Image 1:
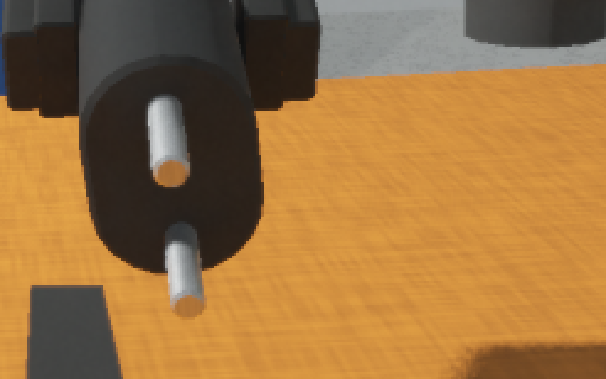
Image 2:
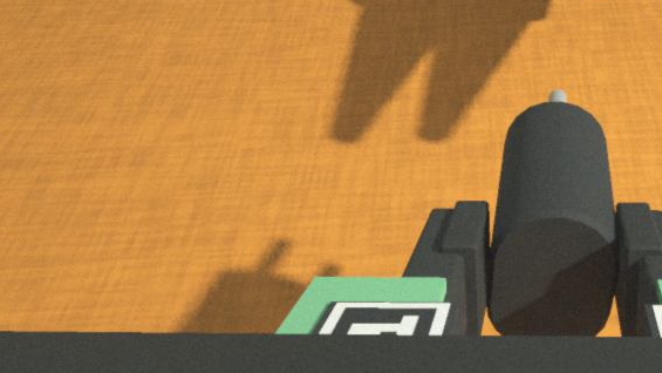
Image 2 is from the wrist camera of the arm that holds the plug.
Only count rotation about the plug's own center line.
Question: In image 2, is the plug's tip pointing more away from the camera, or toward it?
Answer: away
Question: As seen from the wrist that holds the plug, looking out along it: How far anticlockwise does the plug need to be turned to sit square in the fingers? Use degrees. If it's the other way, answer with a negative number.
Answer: 6
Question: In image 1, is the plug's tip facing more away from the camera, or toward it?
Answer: toward
